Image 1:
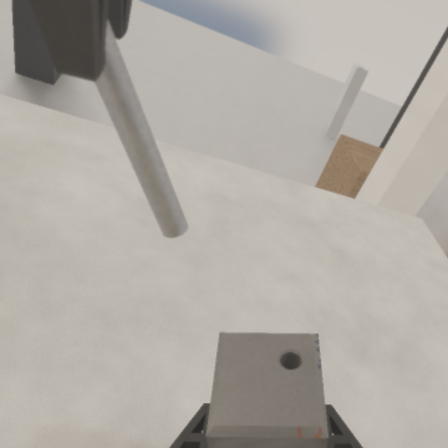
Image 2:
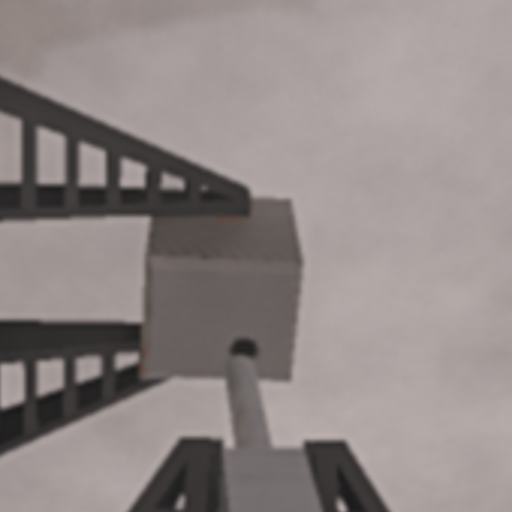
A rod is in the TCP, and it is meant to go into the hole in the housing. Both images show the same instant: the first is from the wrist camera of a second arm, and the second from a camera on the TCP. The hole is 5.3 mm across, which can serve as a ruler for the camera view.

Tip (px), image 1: (176, 231)
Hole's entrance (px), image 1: (290, 359)
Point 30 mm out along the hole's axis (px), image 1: (298, 263)
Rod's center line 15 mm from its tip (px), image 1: (139, 144)
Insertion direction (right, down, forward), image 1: [-0.02, 0.71, 0.70]
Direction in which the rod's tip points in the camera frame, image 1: [0.19, 0.72, 0.67]
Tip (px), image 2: (239, 369)
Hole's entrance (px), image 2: (243, 351)
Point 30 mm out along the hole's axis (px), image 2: (248, 451)
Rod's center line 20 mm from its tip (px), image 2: (250, 428)
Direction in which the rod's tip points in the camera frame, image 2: [-0.13, -0.18, 0.98]
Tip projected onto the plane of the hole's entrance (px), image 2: (233, 249)
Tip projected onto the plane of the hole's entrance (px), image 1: (201, 369)
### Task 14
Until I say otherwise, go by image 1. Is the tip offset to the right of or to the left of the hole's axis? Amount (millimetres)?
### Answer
21.5 mm left
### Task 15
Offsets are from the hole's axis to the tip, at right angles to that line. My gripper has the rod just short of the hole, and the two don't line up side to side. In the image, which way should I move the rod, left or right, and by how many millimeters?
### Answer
Right, 21.5 mm
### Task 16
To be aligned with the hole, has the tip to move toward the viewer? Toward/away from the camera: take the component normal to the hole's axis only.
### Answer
No
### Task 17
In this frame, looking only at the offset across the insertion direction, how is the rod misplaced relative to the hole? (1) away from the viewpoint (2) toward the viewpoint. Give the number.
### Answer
2
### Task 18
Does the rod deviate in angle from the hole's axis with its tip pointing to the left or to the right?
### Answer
Right
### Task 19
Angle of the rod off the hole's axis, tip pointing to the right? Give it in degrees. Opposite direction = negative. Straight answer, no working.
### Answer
12
